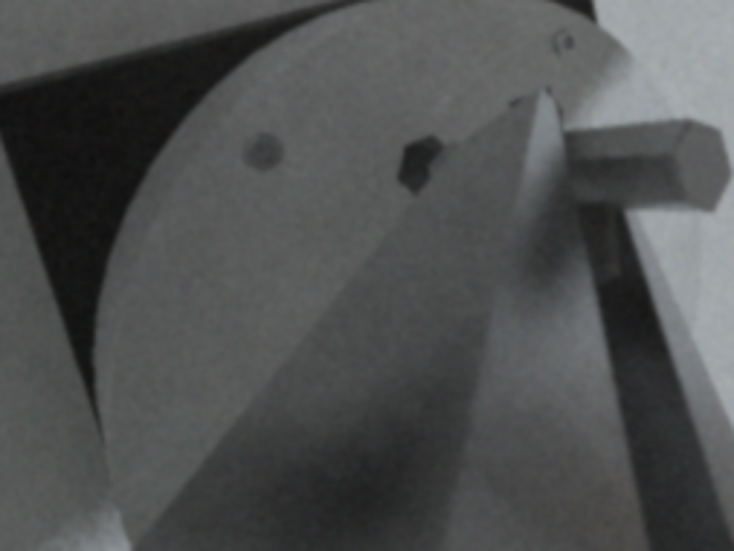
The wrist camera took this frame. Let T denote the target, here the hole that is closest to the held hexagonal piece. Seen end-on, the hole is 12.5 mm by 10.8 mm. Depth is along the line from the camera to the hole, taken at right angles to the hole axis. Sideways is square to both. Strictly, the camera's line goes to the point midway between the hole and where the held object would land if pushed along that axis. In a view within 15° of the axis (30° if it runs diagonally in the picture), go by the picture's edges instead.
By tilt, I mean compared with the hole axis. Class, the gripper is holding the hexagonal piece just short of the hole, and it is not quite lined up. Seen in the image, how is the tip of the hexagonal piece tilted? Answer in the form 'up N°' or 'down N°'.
down 10°
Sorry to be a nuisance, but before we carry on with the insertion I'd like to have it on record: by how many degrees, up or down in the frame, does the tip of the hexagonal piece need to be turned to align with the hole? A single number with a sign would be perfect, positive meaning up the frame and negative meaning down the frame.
+10°
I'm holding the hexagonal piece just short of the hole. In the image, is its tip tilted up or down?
Down
